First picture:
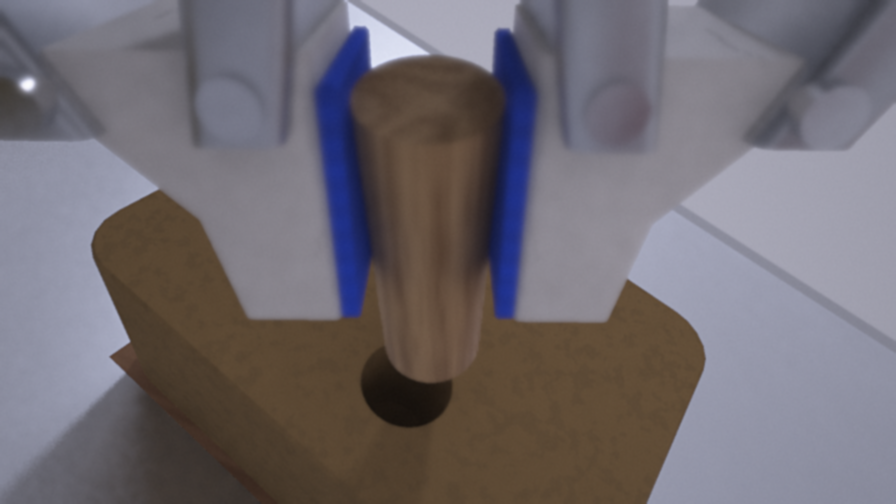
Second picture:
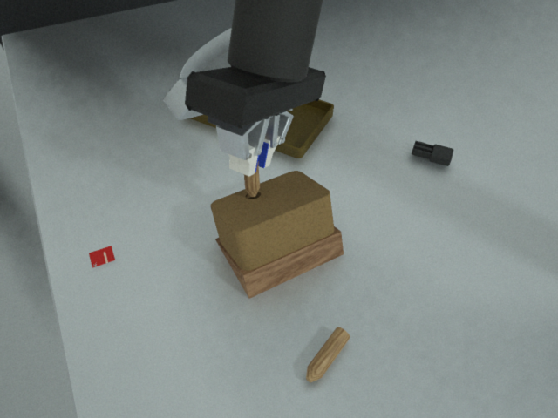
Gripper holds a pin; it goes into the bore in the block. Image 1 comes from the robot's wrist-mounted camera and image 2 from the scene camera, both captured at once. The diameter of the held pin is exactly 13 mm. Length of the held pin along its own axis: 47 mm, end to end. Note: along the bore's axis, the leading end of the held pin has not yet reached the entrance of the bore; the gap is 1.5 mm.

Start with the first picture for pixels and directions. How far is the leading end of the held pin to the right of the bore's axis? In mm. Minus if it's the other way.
+2.6
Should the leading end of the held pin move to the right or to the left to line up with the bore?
left
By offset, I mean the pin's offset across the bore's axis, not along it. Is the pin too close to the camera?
No.
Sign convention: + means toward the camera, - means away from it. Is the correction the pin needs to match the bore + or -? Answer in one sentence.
The correction is +.
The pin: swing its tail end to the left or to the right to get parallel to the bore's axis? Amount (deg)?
12° right
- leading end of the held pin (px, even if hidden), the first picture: (432, 366)
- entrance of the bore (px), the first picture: (407, 382)
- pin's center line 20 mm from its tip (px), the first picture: (431, 287)
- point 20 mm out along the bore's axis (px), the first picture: (434, 310)
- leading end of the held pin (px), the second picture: (253, 196)
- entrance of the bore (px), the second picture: (253, 195)
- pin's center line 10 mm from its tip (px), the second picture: (252, 185)
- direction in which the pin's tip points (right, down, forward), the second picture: [0.05, 0.93, 0.36]
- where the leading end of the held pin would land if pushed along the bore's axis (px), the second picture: (253, 197)
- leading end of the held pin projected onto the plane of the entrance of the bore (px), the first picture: (430, 371)
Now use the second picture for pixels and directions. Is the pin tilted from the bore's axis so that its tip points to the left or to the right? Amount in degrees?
8° left
